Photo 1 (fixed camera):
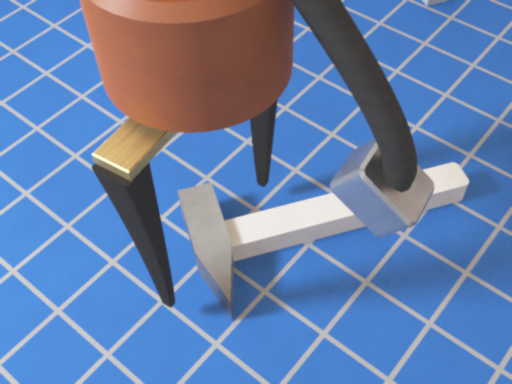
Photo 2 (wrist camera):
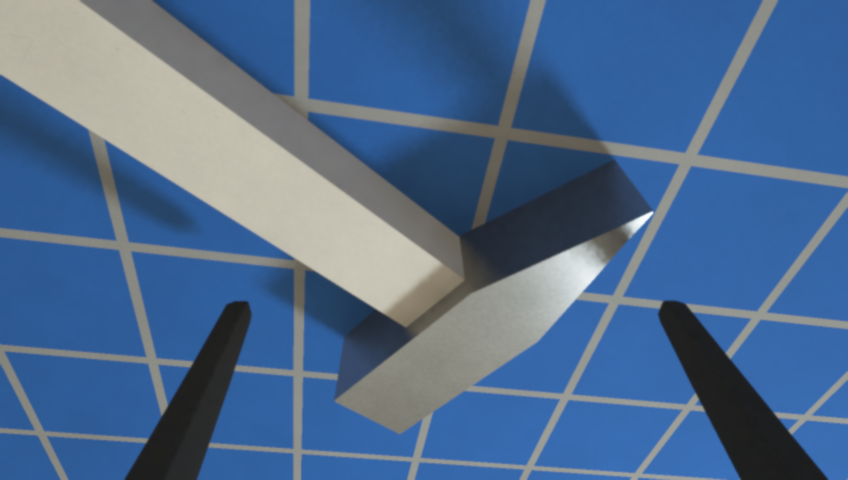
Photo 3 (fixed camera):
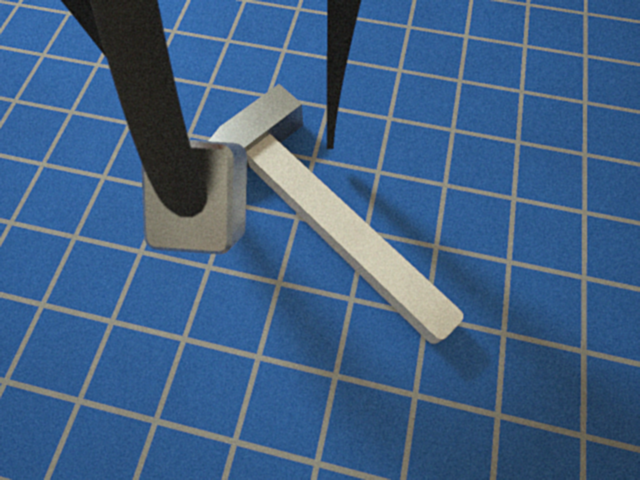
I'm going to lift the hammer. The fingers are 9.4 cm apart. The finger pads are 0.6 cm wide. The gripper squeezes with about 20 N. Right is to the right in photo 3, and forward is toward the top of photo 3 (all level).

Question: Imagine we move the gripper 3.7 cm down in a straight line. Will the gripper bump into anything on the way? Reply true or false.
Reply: true
